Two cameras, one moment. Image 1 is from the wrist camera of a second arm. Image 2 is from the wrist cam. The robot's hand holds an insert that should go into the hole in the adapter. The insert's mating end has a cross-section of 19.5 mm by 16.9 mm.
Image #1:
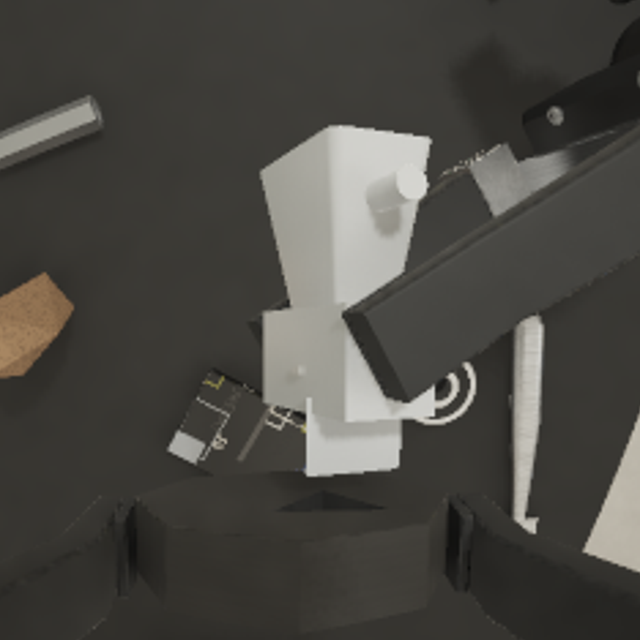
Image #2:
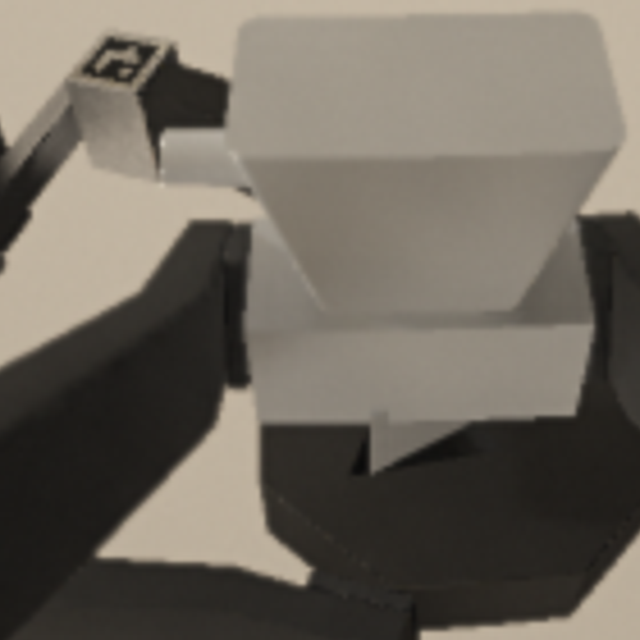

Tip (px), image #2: (412, 412)

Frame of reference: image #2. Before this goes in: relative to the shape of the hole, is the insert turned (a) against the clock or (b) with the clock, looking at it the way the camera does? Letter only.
a
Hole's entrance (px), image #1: (328, 503)
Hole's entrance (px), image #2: (417, 426)
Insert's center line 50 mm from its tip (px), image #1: (339, 209)
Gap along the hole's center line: 7.0 mm
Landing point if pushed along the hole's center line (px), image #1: (340, 503)
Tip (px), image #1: (340, 468)

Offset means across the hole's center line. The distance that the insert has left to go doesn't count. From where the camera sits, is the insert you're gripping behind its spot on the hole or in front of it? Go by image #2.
In front

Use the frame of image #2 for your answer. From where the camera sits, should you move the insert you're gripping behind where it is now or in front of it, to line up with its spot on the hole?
Behind
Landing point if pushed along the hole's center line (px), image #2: (411, 439)
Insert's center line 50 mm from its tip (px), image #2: (421, 155)
